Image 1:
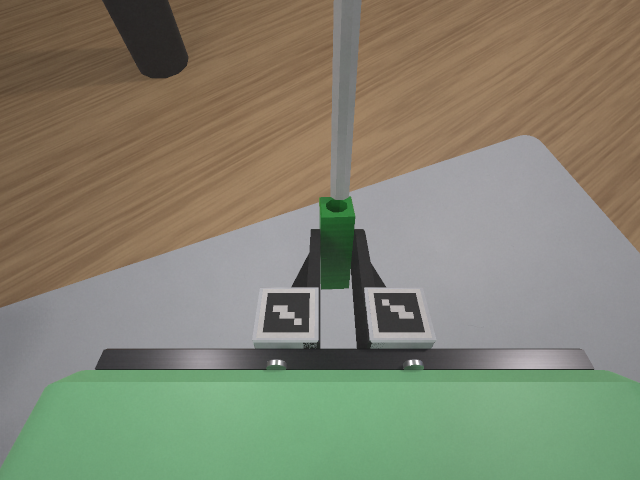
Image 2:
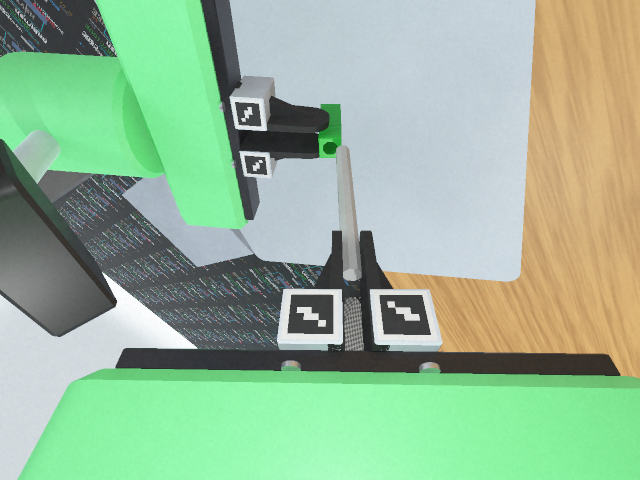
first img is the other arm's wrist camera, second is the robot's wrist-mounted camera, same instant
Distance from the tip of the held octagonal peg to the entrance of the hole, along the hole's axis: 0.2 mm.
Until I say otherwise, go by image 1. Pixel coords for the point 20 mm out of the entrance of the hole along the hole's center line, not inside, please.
(338, 154)

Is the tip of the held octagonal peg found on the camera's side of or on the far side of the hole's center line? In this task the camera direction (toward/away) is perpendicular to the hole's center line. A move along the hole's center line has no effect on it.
Far side

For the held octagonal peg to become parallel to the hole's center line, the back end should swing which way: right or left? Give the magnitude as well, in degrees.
0°

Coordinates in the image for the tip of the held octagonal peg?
(339, 194)

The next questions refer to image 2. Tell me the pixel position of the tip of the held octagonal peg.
(342, 151)

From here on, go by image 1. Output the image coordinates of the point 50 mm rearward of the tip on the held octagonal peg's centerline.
(346, 38)

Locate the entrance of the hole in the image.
(336, 205)

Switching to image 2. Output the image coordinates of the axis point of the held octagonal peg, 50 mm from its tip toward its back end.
(347, 214)

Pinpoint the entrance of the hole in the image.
(330, 148)

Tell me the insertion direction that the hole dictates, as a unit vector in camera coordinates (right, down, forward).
[0.03, -0.73, 0.68]

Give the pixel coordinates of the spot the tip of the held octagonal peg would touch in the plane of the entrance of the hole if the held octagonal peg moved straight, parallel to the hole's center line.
(342, 151)

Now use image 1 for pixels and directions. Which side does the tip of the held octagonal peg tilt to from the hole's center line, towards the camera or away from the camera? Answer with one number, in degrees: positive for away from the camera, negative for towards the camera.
-1

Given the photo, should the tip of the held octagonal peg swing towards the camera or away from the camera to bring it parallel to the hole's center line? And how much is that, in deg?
Away, 1°

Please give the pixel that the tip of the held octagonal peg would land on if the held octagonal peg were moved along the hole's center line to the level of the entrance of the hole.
(339, 195)

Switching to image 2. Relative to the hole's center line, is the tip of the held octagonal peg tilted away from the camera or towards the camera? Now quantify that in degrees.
0°
